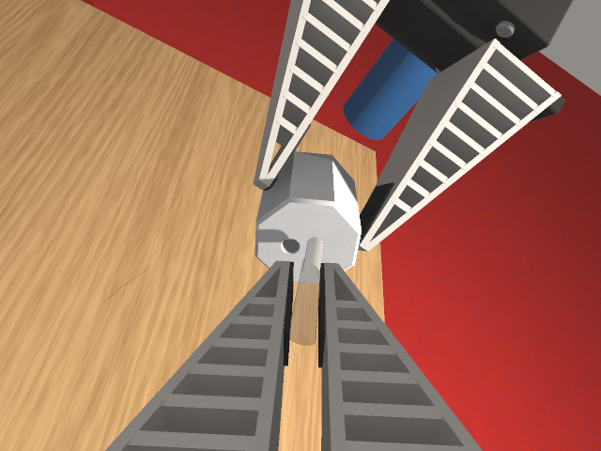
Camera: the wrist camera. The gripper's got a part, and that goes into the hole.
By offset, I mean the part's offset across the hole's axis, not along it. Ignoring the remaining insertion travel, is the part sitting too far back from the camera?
No.

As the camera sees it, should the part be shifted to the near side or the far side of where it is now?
the far side

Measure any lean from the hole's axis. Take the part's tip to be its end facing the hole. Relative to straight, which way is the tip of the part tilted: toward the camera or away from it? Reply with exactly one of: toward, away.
toward

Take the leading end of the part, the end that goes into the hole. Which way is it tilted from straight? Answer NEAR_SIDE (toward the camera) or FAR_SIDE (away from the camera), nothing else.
NEAR_SIDE

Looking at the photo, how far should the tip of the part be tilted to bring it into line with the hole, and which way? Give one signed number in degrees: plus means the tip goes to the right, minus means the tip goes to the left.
-5°

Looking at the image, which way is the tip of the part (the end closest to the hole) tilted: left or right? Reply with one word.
right
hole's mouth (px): (290, 246)
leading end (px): (315, 242)
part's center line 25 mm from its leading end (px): (303, 326)
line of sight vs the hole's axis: 37 degrees
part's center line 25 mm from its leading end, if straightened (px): (314, 314)
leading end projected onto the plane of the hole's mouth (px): (315, 237)
